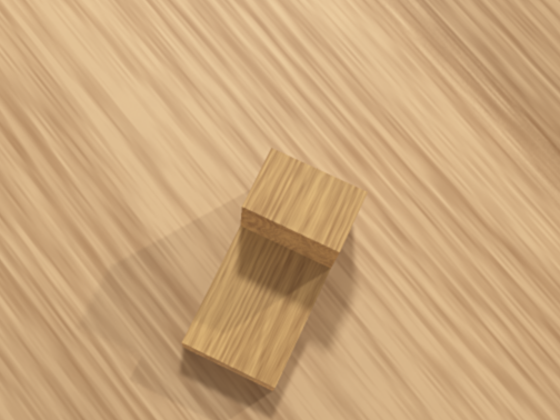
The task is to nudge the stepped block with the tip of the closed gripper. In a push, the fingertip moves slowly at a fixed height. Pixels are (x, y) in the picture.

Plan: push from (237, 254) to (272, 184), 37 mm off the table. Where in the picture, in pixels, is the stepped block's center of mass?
(282, 252)

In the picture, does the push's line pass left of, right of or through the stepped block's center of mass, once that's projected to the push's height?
Left of it

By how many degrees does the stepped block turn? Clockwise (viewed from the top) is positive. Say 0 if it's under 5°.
22
